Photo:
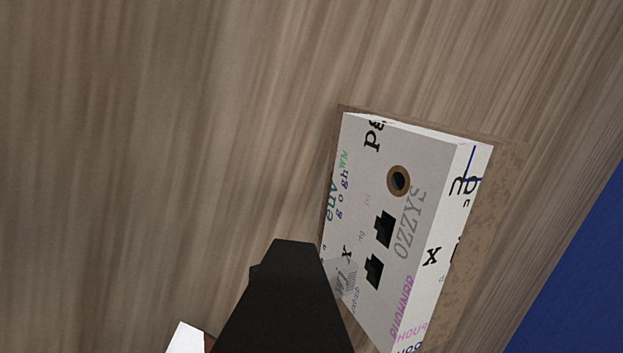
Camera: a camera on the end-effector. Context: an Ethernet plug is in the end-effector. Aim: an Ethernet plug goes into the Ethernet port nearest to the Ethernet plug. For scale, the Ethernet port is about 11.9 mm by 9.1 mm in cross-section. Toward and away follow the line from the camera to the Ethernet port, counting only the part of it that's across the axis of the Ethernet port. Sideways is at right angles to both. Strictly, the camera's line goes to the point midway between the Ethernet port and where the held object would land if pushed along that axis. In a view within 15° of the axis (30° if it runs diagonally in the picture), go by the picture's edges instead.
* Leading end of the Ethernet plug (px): (350, 273)
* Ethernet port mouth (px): (374, 271)
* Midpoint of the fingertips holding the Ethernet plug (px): (288, 278)
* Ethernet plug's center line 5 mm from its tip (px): (339, 277)
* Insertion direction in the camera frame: [0.89, -0.04, 0.46]
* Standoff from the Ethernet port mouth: 9.8 mm
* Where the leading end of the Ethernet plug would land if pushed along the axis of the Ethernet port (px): (372, 268)
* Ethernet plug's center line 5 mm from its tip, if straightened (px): (339, 276)
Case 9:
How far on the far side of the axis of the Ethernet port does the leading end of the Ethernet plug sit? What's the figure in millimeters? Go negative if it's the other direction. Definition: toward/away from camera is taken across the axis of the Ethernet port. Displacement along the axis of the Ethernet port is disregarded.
0.8
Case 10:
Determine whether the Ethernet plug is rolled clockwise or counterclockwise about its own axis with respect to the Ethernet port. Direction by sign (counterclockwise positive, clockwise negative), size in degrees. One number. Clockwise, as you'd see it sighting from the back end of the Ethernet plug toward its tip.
2
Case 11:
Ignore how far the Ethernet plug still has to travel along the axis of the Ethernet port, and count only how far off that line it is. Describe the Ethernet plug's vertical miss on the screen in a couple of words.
Too far up
